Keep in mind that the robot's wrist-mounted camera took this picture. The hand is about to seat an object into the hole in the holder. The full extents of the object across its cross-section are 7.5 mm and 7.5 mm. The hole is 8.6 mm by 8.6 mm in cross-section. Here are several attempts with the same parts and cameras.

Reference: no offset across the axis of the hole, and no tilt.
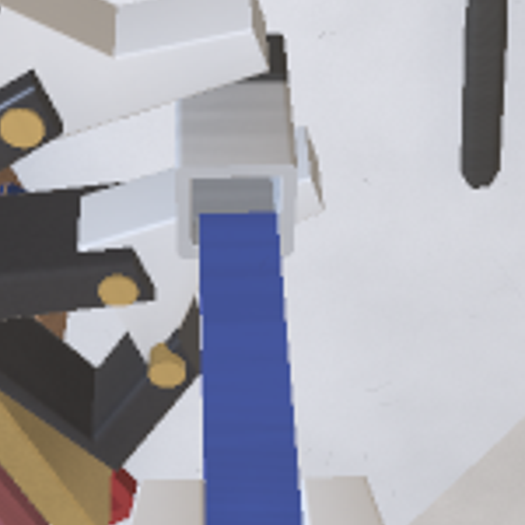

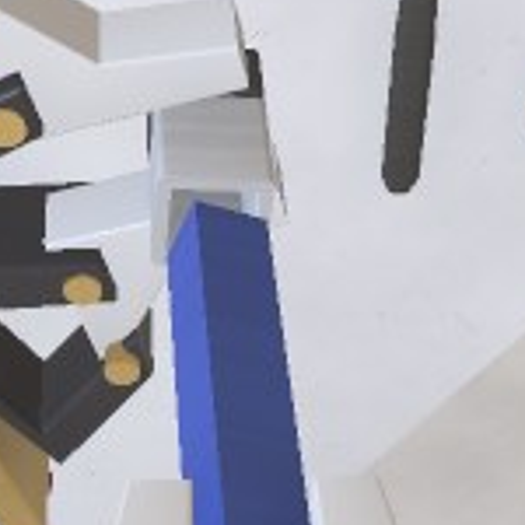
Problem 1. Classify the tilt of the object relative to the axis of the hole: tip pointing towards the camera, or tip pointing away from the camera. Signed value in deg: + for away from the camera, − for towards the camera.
0
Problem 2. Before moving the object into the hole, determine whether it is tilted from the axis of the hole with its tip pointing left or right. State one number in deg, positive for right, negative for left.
-1
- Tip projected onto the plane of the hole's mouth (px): (212, 195)
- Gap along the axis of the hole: 5.8 mm

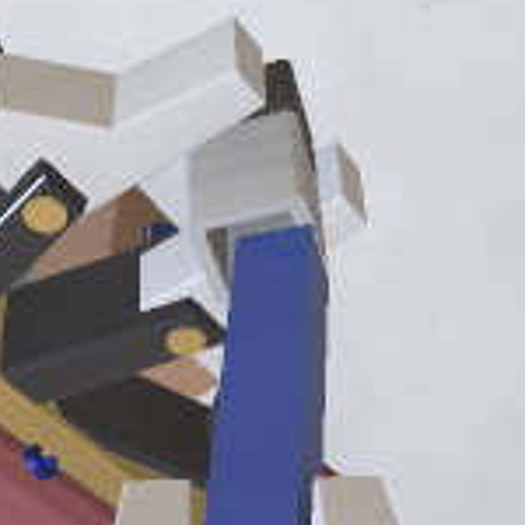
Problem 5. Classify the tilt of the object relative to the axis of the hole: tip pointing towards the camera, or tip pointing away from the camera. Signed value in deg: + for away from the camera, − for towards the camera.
+5
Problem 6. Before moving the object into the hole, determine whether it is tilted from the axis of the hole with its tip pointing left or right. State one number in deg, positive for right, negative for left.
+6
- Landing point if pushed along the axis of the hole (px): (282, 252)
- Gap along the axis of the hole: 0.8 mm

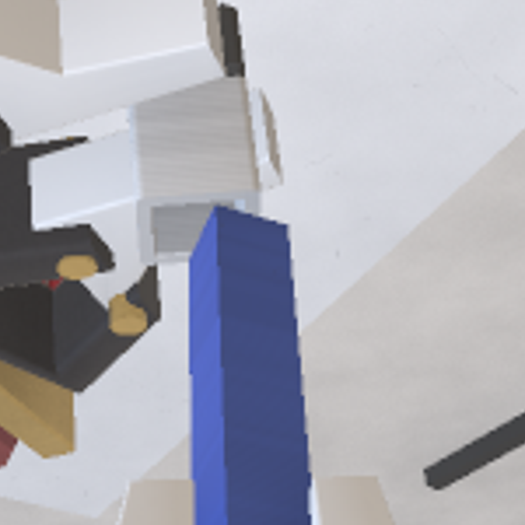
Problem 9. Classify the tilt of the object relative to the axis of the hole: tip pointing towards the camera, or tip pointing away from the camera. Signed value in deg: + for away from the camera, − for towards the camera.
+16
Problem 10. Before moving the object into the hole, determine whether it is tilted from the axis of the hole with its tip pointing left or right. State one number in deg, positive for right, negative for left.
+3
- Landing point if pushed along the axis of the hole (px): (236, 227)
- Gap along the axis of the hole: 1.5 mm

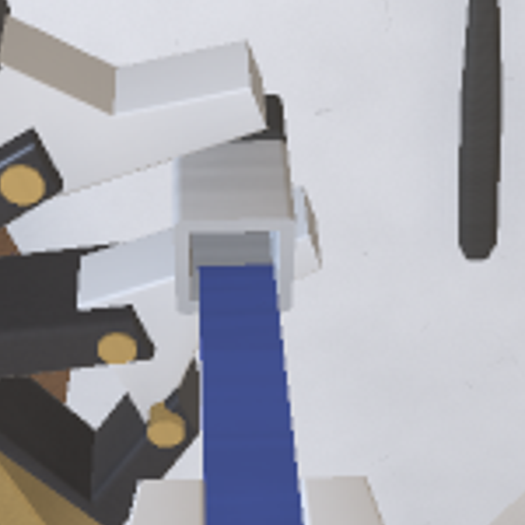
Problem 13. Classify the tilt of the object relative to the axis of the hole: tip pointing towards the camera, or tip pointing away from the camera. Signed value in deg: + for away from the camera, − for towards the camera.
+8
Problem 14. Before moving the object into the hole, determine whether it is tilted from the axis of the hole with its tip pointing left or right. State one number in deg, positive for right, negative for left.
0
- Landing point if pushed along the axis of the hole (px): (235, 291)
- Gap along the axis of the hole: 0.6 mm

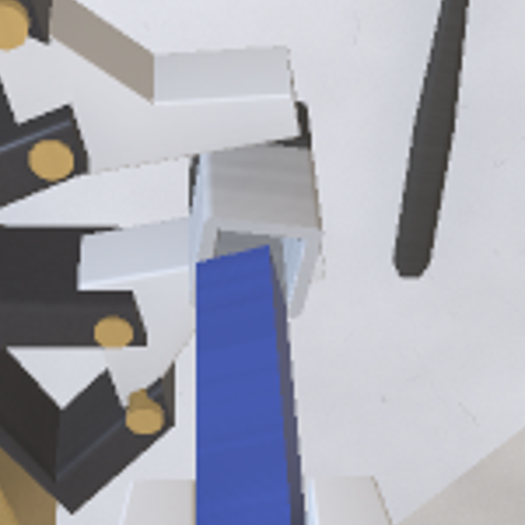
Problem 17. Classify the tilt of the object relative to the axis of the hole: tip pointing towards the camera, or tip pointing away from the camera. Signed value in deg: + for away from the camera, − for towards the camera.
+6
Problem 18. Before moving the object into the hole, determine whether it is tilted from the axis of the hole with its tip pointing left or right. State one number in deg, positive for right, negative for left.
0
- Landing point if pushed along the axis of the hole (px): (240, 272)
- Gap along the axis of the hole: 1.5 mm

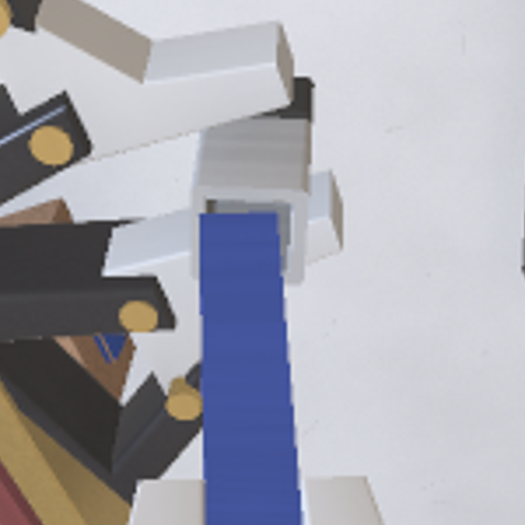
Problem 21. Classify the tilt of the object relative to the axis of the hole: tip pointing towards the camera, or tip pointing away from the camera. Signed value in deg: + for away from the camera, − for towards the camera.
-5
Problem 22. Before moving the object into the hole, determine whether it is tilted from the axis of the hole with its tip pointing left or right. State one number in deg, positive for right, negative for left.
-6
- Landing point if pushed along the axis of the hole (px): (240, 208)
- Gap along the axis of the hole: 5.4 mm

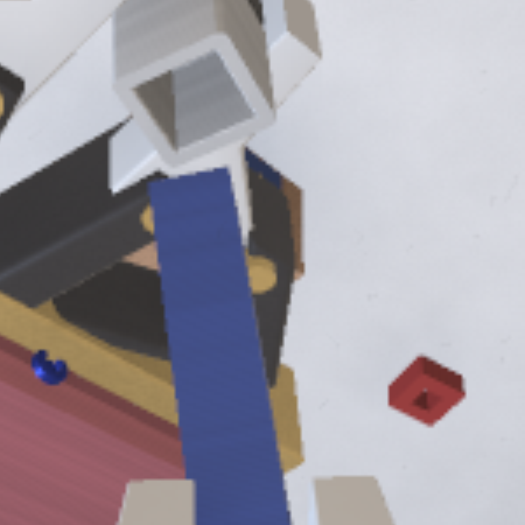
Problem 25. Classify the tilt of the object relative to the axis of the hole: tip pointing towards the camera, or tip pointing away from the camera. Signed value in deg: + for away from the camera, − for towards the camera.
-7
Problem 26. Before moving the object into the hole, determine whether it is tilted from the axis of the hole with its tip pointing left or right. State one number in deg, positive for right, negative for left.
-4
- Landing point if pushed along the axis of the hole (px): (191, 145)
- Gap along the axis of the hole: 7.4 mm
